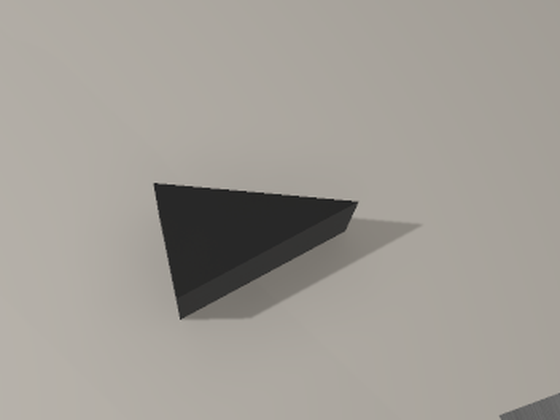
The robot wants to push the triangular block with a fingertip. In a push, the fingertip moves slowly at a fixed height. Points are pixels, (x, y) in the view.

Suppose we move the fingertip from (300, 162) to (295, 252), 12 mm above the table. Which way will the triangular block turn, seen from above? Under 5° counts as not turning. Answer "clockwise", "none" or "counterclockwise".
clockwise
